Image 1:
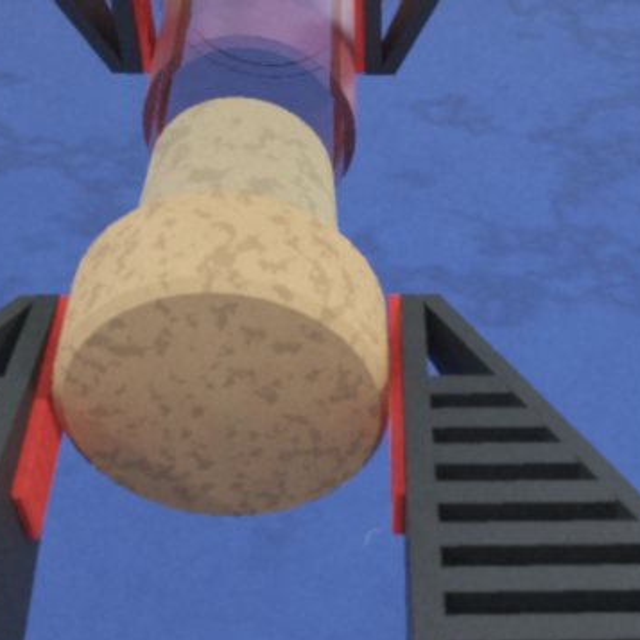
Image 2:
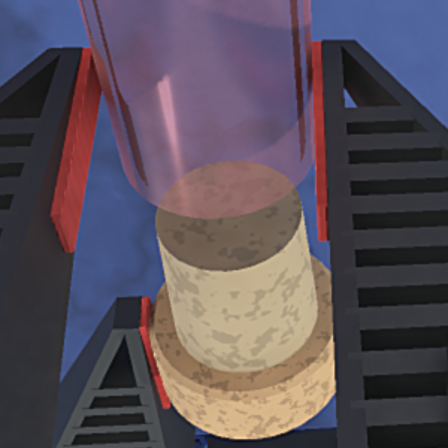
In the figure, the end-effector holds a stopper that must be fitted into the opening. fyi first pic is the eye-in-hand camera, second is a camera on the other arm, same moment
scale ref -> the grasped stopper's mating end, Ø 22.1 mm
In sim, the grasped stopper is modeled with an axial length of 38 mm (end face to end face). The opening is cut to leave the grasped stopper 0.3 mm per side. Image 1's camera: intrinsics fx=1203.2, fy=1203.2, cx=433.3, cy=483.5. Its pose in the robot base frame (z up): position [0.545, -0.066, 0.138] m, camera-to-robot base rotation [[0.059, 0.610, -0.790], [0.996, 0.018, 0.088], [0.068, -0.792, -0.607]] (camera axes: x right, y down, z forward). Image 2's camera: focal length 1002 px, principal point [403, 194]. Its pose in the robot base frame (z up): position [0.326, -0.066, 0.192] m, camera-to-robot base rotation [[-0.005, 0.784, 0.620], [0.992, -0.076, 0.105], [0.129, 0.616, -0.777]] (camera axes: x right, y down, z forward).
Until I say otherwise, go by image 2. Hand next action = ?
Shift the stopper 2 mm farther from the camera. Then slide it straight in.
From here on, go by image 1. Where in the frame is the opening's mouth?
[250, 133]
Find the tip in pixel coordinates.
[242, 179]
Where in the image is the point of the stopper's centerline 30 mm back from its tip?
[228, 357]
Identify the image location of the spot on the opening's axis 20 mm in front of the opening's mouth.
[240, 235]
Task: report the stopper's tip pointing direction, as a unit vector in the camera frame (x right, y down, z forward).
[-0.06, -0.74, 0.67]
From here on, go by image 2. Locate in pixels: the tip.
[229, 213]
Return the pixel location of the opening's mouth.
[220, 143]
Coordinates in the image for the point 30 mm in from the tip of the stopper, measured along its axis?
[250, 332]
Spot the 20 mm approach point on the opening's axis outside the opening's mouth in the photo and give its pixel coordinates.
[234, 236]
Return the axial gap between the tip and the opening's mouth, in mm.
12 mm
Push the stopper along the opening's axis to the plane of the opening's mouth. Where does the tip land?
[219, 154]
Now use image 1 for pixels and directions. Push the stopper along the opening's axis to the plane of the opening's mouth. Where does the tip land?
[248, 119]
